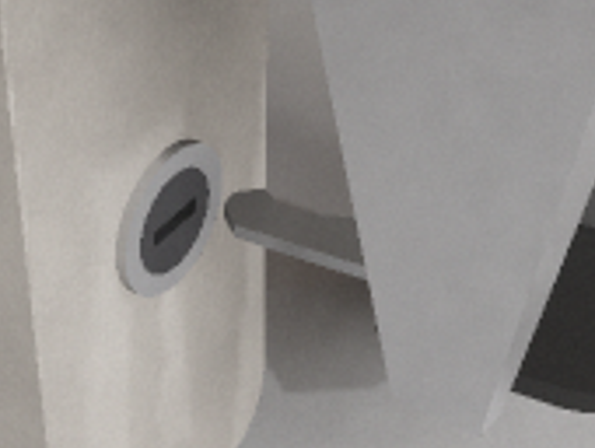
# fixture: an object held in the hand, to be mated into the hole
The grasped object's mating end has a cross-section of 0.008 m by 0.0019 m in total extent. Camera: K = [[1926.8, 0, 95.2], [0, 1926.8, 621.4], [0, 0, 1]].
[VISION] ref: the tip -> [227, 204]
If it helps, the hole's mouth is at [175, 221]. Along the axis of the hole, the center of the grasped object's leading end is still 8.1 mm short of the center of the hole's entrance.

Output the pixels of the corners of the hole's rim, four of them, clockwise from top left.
[153, 232], [195, 196], [195, 211], [154, 247]
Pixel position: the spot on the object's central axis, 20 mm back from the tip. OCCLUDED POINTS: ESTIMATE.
[383, 253]
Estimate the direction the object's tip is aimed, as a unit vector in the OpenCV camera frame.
[-0.87, -0.36, 0.35]
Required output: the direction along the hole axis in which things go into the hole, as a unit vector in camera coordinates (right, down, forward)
[-0.78, -0.46, 0.43]
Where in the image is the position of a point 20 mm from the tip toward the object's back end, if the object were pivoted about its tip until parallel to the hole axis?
[369, 268]
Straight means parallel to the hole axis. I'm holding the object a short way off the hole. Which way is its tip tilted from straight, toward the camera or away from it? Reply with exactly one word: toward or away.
toward
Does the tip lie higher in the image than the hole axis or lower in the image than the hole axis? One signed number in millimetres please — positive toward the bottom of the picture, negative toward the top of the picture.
-4
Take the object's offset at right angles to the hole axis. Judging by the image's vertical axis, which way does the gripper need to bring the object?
Down
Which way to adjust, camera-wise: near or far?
Far.
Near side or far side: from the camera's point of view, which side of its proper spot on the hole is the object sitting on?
Near side
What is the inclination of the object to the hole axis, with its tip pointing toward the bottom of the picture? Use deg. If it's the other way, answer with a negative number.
+6
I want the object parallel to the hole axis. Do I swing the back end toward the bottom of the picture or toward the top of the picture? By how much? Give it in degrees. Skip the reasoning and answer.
Down, 6°
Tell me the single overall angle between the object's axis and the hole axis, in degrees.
9°
